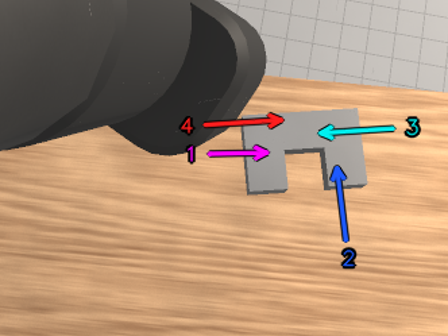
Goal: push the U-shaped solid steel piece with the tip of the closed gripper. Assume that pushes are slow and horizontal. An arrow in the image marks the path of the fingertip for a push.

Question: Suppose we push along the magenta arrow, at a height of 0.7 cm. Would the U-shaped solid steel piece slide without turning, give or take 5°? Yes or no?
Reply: Yes
